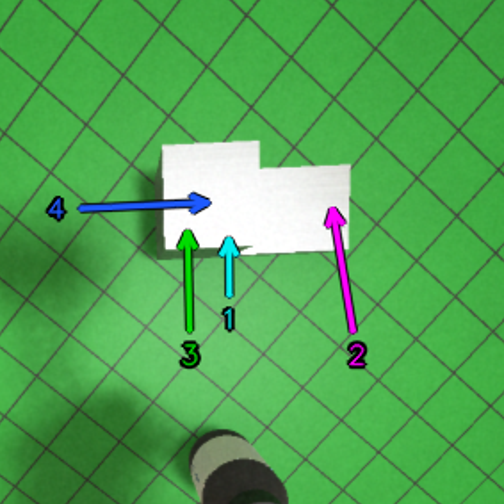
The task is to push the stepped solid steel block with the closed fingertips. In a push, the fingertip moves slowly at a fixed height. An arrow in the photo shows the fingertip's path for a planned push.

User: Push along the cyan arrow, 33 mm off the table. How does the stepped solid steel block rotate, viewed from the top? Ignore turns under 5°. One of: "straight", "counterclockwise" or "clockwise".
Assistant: straight
